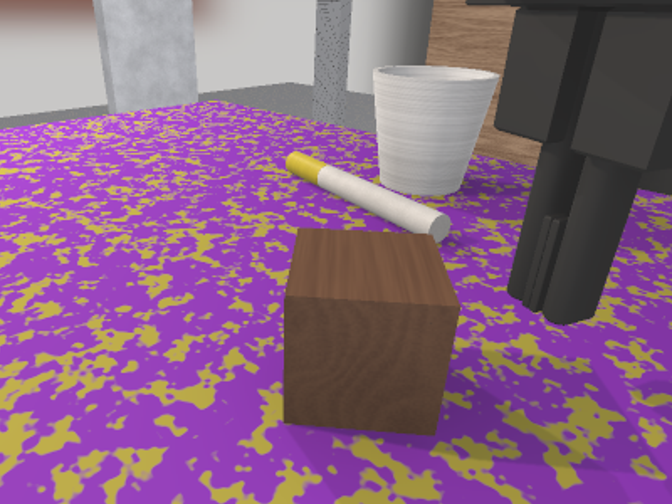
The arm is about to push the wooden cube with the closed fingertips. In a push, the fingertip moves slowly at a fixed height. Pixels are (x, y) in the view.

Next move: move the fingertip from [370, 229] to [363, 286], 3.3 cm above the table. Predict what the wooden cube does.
It slides along with almost no turn.

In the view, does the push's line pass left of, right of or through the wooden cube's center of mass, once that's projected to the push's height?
Through it

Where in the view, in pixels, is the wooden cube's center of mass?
[361, 323]

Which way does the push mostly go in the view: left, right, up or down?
down
